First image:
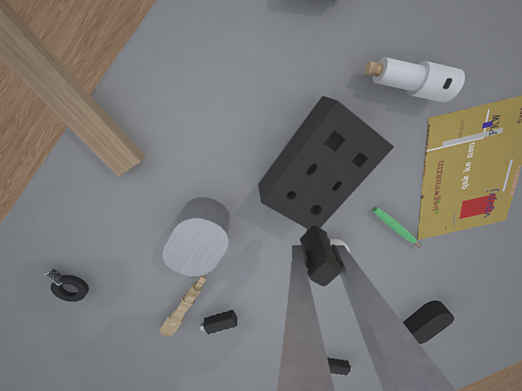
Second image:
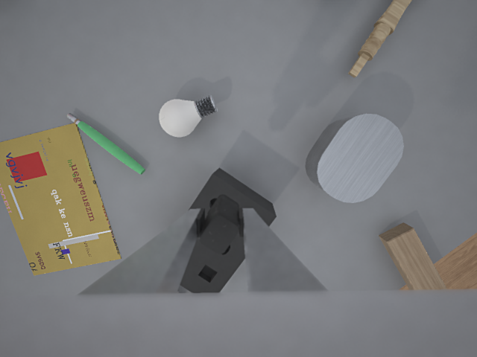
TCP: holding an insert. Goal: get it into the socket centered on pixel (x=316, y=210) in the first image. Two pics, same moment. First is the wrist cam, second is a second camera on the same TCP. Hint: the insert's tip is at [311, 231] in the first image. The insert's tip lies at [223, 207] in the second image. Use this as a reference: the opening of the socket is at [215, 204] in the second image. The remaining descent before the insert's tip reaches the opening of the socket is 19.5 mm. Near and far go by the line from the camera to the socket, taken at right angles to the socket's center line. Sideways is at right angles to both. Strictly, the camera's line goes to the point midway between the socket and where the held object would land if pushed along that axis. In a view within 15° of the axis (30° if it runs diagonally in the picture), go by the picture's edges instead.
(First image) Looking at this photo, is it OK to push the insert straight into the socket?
No. Swing the insert's rear end 3.8° right, pivoting on its tip. Move the insert 8.8 mm right. Then slide it straight in.
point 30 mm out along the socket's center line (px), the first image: [329, 235]
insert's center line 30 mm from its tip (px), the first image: [322, 265]
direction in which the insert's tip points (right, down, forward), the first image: [0.00, -0.46, 0.89]
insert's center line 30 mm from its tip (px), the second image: [220, 228]
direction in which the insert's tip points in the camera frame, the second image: [-0.01, -0.17, 0.99]
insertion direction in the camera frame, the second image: [0.06, -0.17, 0.98]
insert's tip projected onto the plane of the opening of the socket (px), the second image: [227, 198]
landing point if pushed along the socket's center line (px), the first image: [304, 215]

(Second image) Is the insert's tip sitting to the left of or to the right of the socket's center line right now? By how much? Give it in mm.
right, 5.0 mm

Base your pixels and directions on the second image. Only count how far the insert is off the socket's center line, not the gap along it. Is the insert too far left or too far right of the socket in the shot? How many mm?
Right, 5.0 mm
